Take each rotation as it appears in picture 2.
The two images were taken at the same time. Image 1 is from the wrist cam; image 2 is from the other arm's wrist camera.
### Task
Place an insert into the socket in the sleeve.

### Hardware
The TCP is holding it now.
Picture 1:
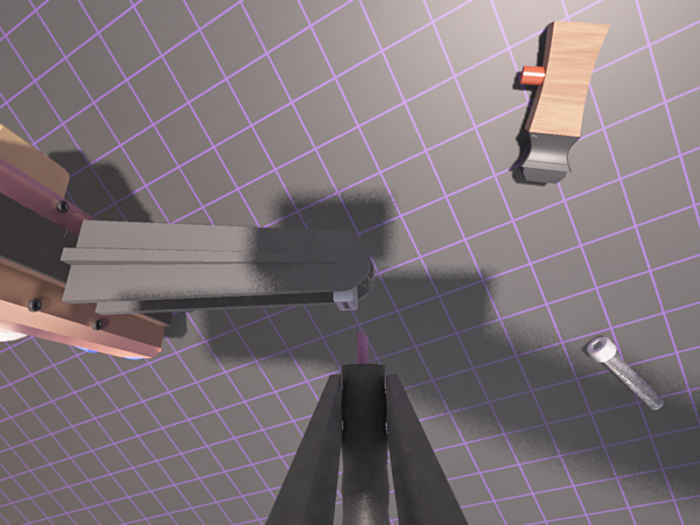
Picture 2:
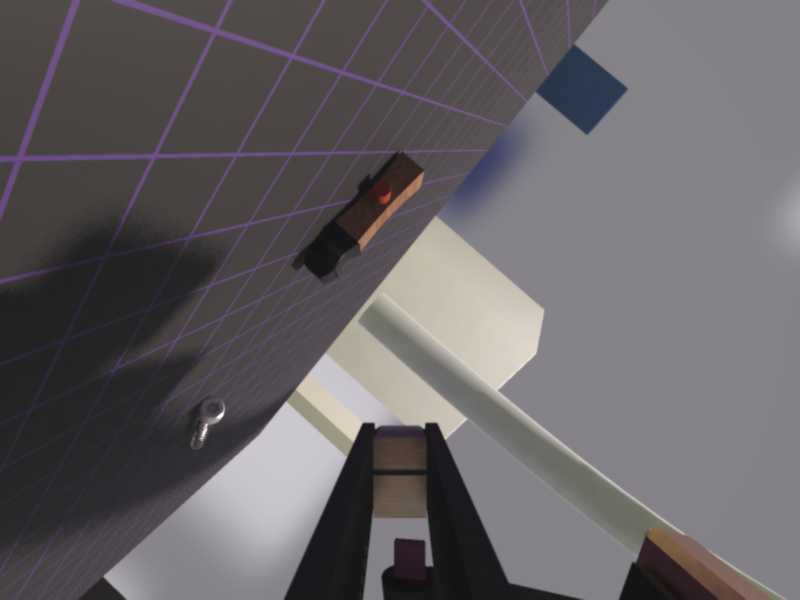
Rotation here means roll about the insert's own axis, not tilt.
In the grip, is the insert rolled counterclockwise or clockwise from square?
Clockwise
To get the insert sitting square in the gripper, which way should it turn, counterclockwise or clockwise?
Counterclockwise
